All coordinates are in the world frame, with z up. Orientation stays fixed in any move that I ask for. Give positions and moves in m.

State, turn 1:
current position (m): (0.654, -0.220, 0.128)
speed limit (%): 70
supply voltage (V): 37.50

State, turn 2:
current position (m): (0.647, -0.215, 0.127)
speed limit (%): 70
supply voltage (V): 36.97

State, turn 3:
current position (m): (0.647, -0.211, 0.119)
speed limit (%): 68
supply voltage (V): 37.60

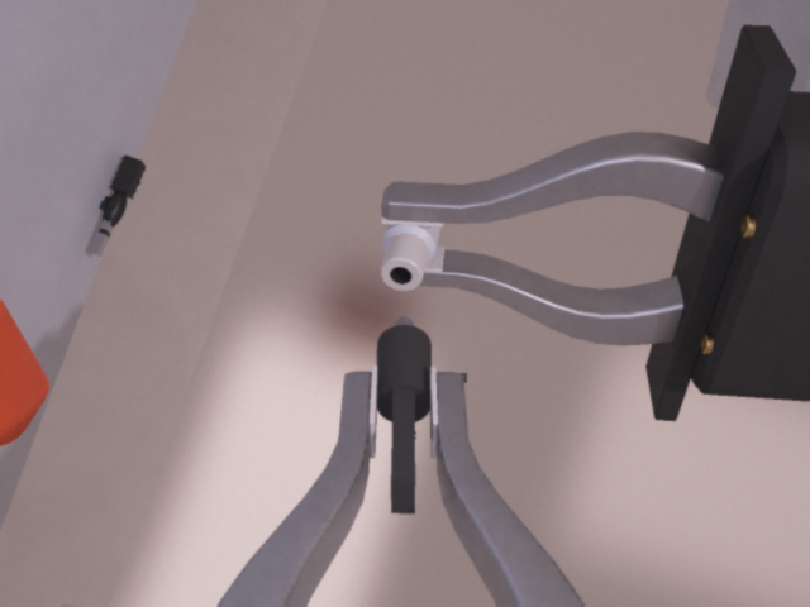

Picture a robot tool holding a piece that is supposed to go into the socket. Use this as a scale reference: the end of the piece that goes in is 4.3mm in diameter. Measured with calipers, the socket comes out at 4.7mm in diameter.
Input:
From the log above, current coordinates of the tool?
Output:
(0.647, -0.211, 0.119)
